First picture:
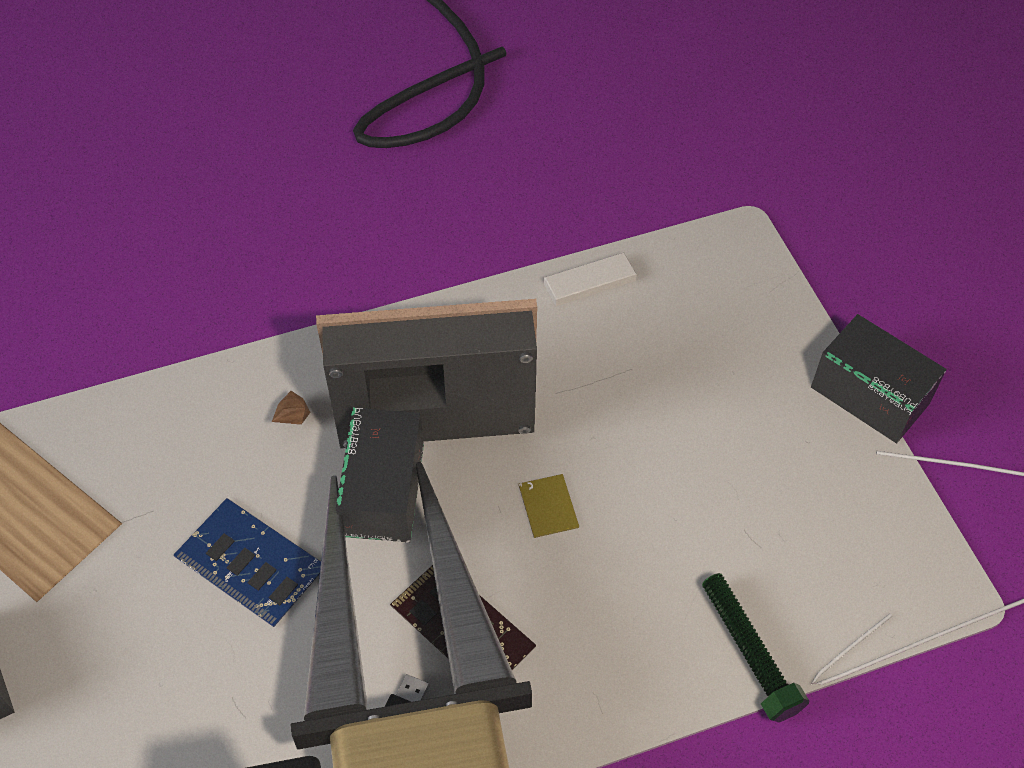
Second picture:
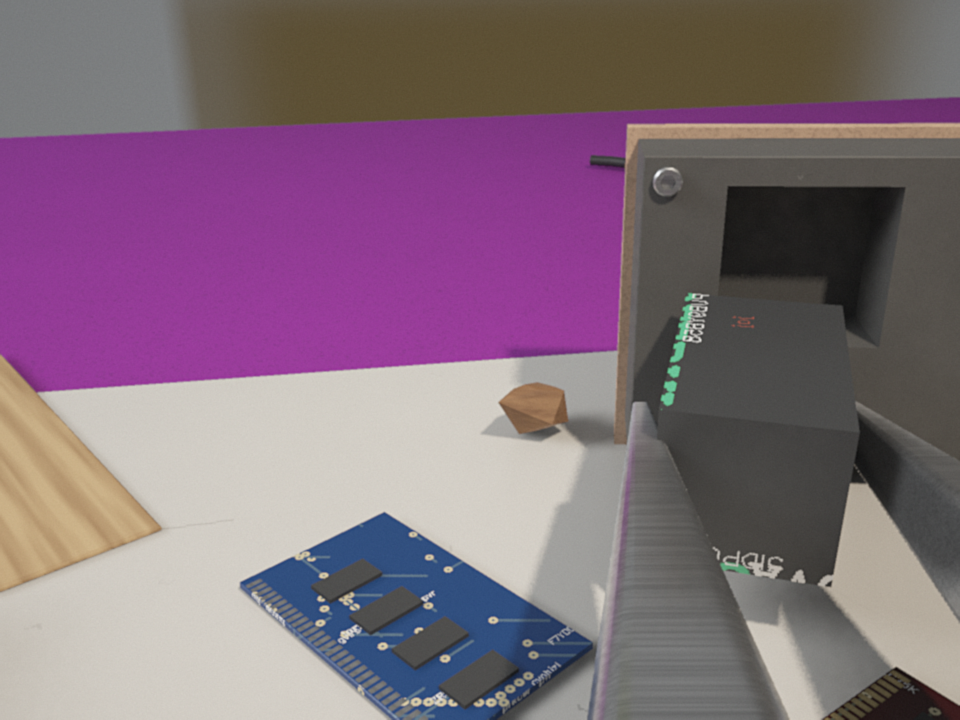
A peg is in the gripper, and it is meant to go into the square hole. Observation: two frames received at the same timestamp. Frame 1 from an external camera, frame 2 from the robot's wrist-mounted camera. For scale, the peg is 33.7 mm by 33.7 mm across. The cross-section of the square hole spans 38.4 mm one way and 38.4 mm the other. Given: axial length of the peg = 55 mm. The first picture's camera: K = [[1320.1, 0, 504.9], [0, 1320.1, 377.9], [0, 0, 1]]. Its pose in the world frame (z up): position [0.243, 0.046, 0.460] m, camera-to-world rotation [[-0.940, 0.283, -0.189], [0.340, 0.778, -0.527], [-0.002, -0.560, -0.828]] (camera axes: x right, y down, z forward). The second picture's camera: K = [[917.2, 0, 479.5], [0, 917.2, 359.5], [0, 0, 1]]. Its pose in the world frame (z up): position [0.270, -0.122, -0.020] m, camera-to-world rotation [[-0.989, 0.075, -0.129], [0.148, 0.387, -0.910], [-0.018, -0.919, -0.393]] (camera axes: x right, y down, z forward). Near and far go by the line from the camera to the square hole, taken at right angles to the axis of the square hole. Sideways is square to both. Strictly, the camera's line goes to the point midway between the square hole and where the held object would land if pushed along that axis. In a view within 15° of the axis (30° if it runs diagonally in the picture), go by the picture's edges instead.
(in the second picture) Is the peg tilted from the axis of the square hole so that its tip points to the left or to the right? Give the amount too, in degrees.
Right, 11 degrees
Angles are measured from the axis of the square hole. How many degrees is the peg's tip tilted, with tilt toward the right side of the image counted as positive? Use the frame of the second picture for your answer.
11°
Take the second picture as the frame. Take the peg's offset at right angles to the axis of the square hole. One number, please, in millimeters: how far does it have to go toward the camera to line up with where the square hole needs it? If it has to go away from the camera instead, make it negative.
+13 mm
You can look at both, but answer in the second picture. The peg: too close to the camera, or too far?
Too far
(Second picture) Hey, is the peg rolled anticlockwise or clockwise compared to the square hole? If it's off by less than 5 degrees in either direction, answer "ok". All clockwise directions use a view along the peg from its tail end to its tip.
ok
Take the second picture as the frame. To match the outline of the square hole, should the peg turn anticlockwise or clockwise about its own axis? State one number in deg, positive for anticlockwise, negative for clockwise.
0
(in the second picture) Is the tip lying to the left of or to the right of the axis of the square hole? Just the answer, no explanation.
Left
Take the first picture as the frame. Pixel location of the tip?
[389, 426]
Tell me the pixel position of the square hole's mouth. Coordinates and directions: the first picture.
[406, 389]
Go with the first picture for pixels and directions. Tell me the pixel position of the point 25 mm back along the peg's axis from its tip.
[382, 470]
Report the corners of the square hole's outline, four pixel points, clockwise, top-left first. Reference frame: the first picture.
[363, 370], [443, 364], [446, 407], [370, 413]
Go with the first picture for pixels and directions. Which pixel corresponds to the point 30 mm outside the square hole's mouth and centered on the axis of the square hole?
[409, 440]
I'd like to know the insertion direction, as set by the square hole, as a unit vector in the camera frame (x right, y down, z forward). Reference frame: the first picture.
[-0.09, -0.82, 0.56]
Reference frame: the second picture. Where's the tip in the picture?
[755, 365]
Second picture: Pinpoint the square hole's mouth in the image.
[805, 269]
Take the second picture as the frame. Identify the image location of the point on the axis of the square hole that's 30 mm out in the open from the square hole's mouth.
[838, 314]
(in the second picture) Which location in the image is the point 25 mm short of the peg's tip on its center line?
[751, 418]
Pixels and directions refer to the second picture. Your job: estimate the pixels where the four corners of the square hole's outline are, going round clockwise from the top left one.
[727, 185], [905, 186], [879, 347], [713, 344]
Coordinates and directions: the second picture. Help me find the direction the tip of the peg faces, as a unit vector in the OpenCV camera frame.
[0.28, -0.44, 0.85]
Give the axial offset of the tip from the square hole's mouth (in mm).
7 mm
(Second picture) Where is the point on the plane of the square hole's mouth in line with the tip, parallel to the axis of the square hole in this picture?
[749, 353]
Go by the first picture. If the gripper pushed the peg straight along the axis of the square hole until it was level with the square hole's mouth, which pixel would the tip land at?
[388, 414]
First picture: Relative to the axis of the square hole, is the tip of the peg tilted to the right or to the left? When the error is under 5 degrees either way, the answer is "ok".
Right
